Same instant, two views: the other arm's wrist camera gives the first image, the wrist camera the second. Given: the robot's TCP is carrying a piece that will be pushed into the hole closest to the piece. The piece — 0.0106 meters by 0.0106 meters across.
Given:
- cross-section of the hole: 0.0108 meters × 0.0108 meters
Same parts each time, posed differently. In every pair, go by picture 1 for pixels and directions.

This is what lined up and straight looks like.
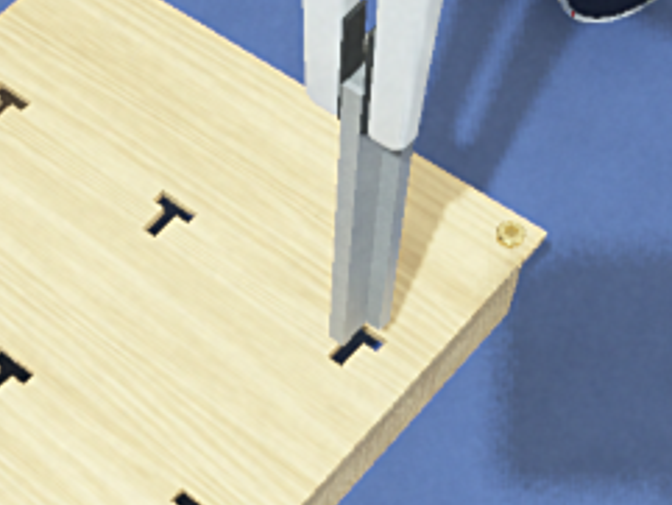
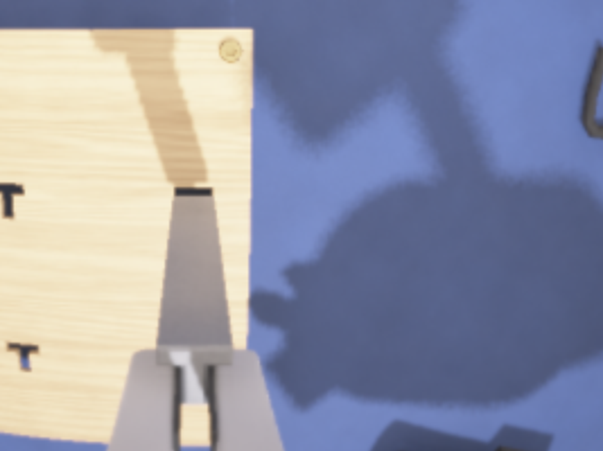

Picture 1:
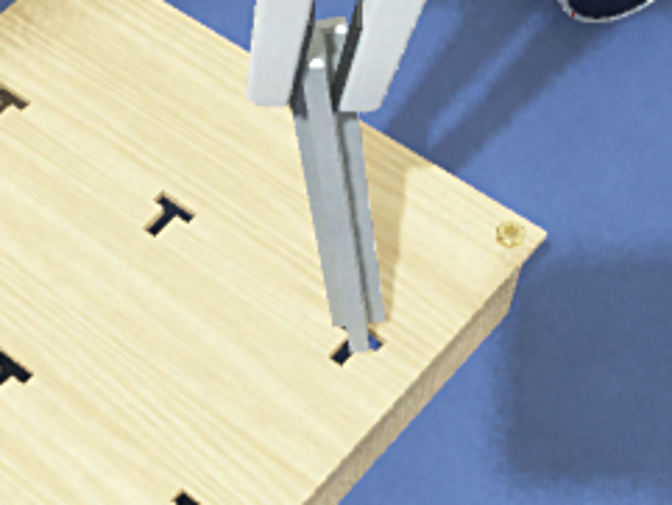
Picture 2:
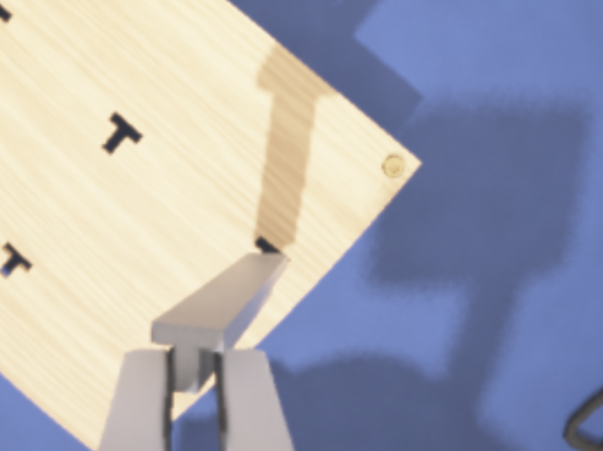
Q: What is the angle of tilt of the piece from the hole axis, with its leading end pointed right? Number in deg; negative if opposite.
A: 9

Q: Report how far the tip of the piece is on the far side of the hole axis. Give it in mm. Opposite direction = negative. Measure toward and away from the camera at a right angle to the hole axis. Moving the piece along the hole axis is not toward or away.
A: -1

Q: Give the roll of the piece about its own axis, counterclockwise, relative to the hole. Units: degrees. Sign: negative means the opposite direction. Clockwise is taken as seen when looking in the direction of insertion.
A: 40

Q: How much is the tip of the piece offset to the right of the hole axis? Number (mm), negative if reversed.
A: 2
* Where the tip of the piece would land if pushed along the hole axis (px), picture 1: (357, 349)
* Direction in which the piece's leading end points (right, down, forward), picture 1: [0.23, 0.53, 0.82]

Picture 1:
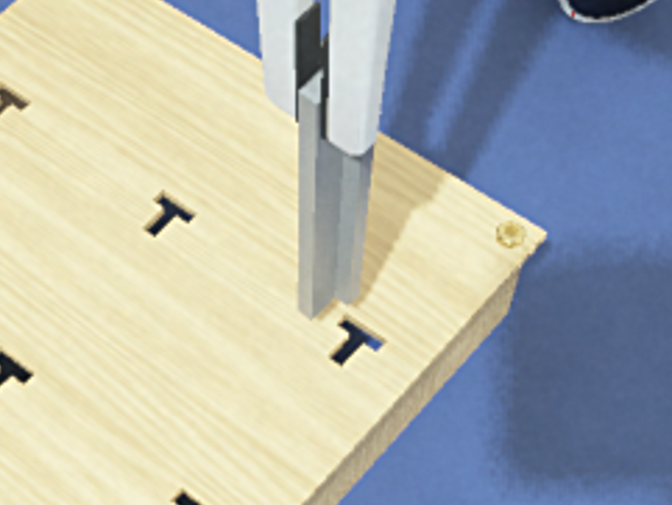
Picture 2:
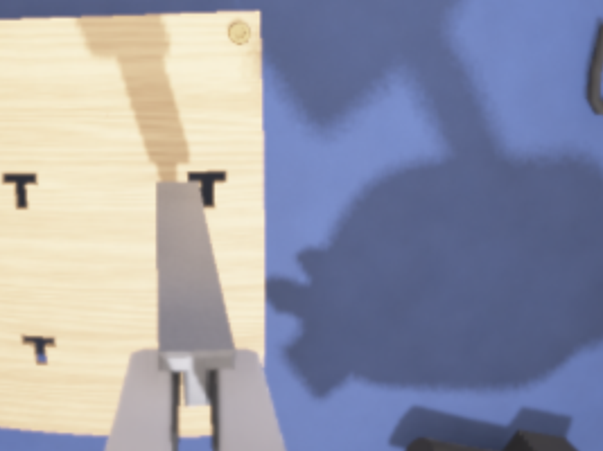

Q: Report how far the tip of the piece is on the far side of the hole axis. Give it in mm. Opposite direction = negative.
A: 5

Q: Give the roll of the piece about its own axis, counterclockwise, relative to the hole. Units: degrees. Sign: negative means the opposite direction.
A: -2

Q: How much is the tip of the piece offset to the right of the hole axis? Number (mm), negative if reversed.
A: -6
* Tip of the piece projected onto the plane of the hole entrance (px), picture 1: (320, 323)
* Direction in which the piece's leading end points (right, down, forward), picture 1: [0.09, 0.33, 0.94]

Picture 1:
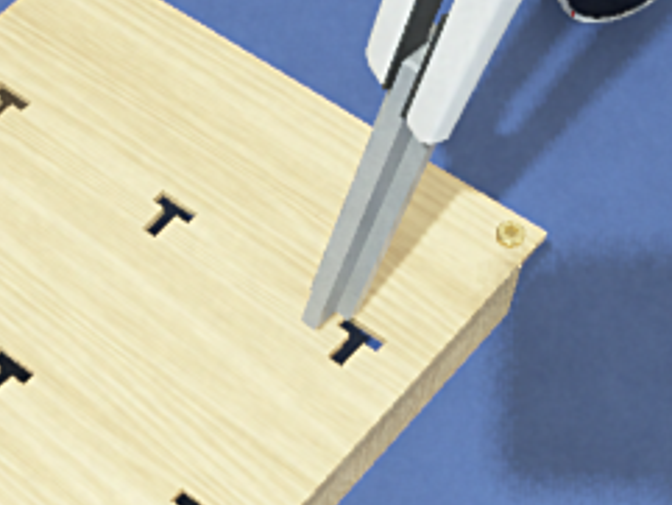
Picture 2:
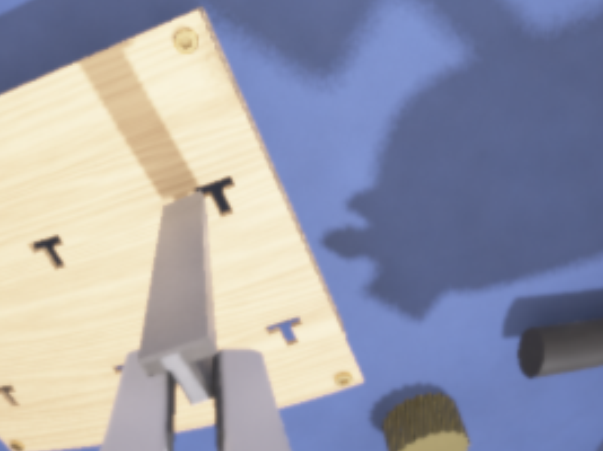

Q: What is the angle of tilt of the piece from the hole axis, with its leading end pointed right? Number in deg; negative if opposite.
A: -12

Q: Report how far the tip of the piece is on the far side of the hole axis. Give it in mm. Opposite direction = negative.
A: 5

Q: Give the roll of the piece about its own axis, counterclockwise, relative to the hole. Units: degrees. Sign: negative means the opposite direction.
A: 0

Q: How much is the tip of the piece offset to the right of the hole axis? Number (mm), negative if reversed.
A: -6
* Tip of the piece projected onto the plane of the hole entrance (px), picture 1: (321, 322)
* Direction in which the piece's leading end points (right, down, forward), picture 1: [-0.13, 0.44, 0.89]

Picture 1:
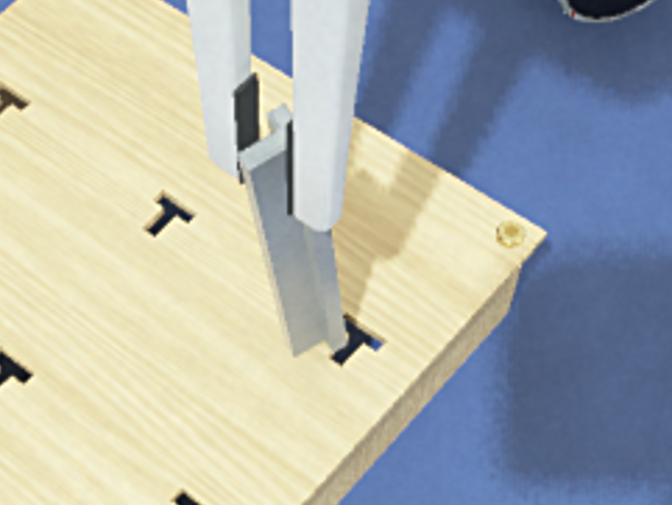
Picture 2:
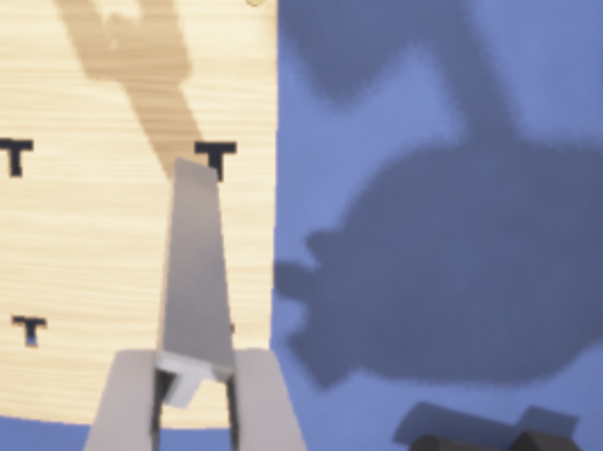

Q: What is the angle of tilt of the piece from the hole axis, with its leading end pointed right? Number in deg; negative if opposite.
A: 5

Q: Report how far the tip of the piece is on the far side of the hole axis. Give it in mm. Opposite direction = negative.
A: 0

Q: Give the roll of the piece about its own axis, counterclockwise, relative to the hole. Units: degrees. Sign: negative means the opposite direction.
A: -20

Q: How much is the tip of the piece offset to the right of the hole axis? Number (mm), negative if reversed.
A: -8
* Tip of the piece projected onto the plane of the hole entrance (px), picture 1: (311, 341)
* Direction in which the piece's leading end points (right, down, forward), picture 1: [0.19, 0.31, 0.93]
